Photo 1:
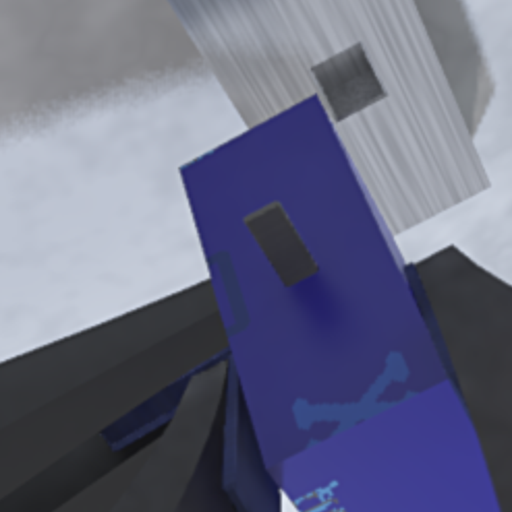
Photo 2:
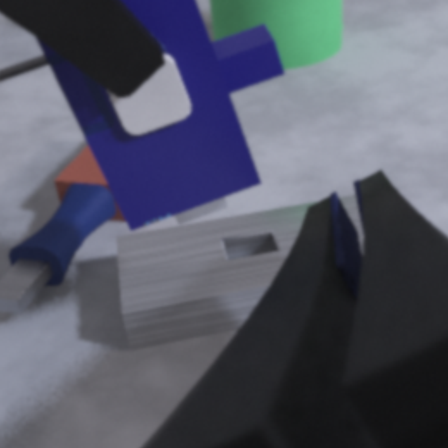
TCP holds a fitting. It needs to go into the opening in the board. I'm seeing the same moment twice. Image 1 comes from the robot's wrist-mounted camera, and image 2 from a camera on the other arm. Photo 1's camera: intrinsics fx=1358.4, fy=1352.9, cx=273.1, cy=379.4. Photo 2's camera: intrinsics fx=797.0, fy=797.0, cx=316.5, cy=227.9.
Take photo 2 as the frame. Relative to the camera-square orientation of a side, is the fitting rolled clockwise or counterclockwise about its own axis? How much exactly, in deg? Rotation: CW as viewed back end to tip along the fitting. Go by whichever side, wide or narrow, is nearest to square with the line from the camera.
Clockwise, 4.3 degrees
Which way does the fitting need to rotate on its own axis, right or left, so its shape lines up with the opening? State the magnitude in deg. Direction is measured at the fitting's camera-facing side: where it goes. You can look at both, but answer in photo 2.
0.0 degrees
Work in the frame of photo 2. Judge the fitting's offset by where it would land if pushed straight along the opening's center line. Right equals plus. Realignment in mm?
8.4 mm
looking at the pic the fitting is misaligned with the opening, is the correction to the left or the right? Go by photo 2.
to the right
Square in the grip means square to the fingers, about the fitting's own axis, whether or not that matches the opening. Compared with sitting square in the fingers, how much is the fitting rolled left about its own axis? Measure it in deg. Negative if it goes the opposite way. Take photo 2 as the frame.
0.0
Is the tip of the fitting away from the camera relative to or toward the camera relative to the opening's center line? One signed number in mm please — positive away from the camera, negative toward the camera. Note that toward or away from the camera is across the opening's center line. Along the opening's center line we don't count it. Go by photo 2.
-13.4
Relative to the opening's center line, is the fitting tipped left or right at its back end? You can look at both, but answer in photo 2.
Left
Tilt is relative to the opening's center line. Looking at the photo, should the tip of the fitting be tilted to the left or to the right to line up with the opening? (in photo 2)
To the left.
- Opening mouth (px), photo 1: [349, 82]
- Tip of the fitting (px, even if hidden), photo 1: [278, 176]
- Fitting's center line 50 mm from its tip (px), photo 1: [387, 452]
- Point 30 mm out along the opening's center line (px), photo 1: [426, 237]
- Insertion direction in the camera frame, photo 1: [-0.28, -0.76, 0.58]
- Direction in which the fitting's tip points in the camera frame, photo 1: [-0.21, -0.64, 0.74]
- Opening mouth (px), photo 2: [250, 244]
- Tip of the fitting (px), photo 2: [201, 208]
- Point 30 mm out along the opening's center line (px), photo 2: [235, 112]
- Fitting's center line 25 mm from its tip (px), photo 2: [149, 85]
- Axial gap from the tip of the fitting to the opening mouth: 18.4 mm
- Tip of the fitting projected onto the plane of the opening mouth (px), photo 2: [213, 288]
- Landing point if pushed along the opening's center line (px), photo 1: [239, 82]
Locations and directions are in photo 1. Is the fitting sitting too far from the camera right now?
No
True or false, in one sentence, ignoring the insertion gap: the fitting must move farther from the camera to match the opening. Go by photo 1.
True, it must move farther from the camera.
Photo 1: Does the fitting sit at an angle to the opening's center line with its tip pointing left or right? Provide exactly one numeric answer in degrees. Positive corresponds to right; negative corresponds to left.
0.2
